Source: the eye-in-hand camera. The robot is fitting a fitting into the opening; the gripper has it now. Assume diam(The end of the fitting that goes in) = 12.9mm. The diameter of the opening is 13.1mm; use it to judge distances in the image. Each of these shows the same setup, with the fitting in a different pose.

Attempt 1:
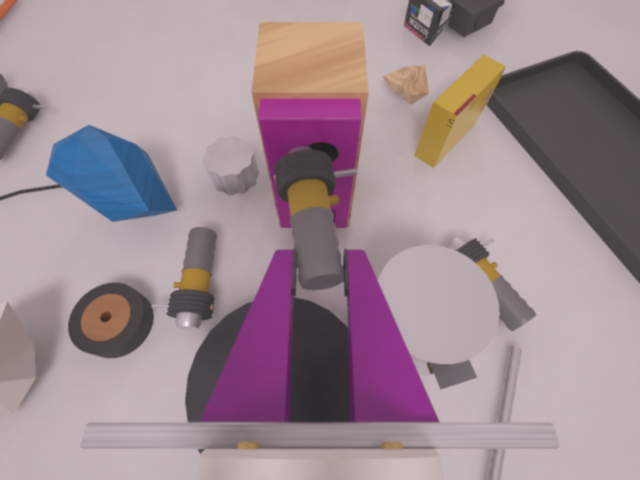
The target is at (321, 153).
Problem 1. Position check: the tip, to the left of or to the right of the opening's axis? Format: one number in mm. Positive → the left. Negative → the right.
+8
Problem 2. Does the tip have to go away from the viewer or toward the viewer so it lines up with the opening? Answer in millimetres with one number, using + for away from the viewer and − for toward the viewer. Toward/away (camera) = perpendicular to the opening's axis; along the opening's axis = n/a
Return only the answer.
0
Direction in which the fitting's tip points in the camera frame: [-0.16, -0.89, 0.43]

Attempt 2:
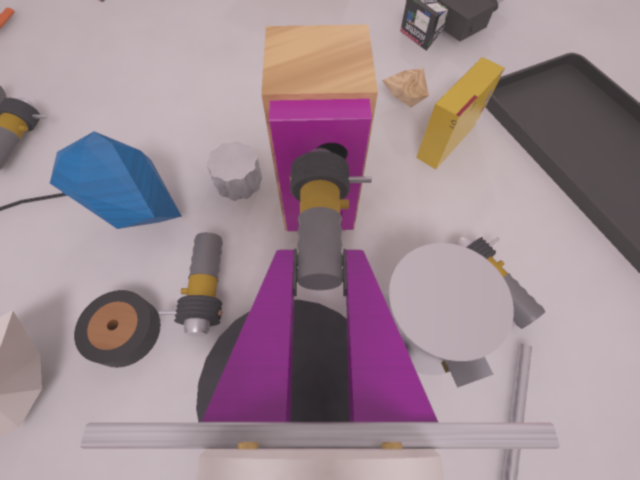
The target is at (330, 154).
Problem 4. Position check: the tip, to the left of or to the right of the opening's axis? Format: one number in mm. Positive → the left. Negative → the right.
+4
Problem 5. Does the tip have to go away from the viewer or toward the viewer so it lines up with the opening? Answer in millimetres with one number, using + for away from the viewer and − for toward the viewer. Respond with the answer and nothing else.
-1
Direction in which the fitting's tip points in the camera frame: [0.00, -0.88, 0.48]

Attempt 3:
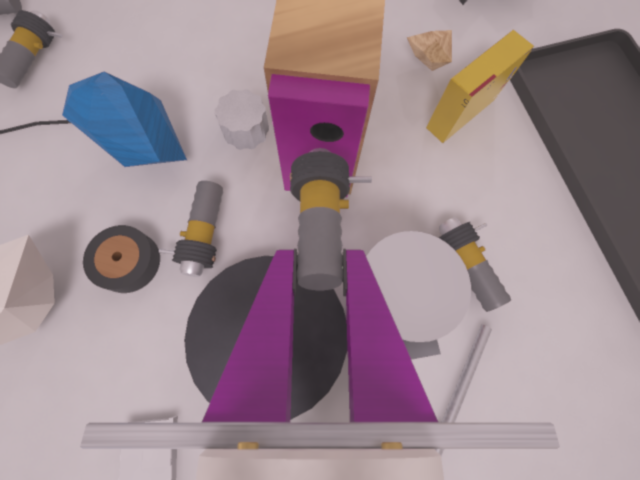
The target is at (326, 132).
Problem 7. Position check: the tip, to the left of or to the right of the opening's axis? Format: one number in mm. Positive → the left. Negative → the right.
+2
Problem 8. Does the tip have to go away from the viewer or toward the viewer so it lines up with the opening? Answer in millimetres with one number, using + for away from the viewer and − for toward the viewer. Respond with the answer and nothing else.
0
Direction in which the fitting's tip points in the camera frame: [0.00, -0.88, 0.48]

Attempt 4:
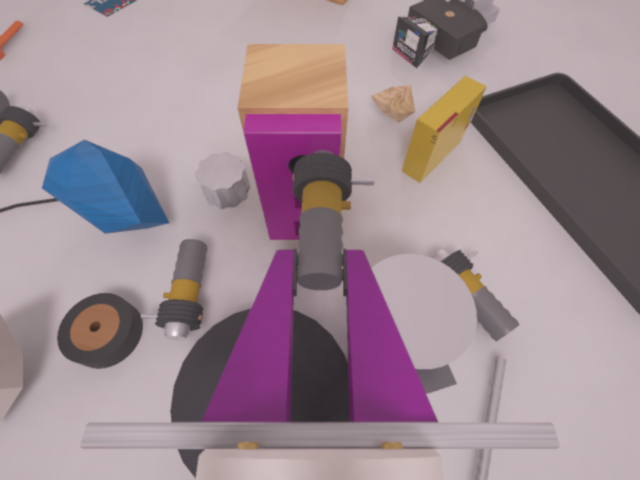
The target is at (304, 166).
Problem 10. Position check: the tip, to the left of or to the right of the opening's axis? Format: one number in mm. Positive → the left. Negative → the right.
-8
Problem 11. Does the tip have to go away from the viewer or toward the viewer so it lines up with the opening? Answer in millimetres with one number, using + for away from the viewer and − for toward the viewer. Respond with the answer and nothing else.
+5
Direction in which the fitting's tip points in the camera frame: [0.03, -0.86, 0.50]

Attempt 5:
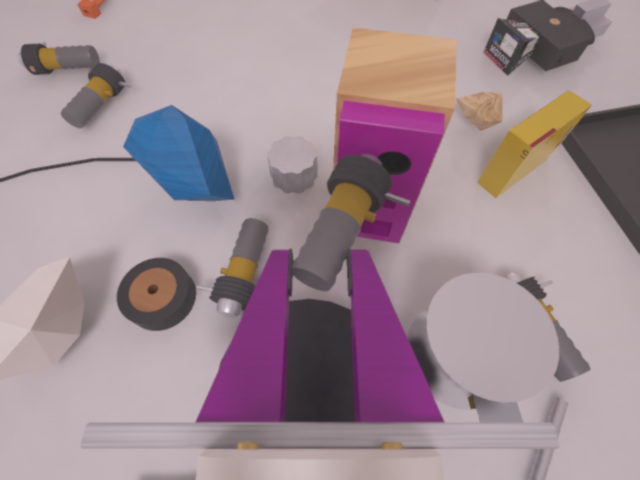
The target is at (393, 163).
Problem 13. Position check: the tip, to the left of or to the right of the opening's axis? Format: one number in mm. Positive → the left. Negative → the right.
+9
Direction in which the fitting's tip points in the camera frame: [0.43, -0.80, 0.42]

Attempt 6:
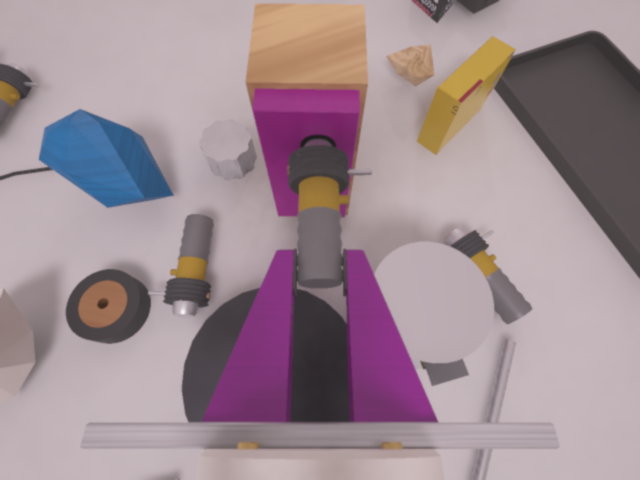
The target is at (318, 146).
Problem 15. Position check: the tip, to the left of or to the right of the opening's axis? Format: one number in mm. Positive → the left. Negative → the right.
0
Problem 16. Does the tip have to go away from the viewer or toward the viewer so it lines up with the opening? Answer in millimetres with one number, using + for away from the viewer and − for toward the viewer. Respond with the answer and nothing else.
0
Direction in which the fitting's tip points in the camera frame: [-0.01, -0.94, 0.35]

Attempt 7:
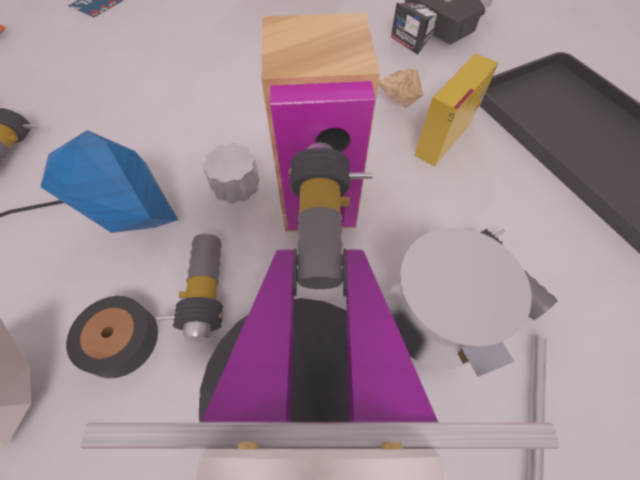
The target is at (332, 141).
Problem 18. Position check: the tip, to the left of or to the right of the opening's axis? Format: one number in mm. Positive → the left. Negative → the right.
+6
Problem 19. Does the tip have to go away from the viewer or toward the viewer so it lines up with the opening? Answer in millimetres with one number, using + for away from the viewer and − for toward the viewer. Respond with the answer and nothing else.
-2
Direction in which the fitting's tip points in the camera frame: [0.00, -0.91, 0.41]

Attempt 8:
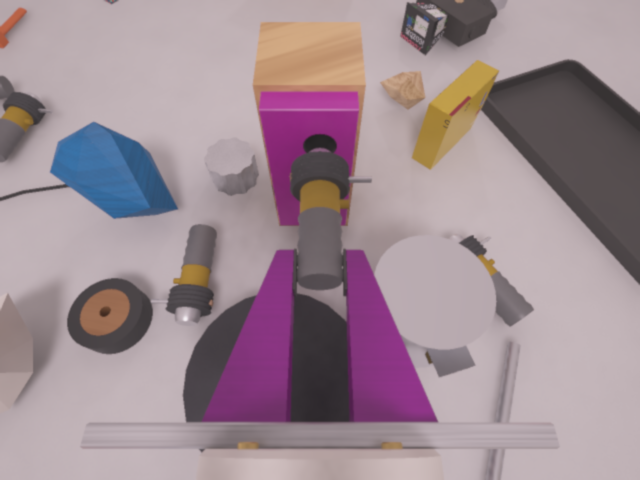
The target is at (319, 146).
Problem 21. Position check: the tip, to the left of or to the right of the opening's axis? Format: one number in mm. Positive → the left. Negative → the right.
0
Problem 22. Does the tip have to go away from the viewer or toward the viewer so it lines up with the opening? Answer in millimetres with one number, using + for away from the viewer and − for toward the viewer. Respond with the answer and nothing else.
0
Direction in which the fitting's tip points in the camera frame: [0.00, -0.88, 0.48]
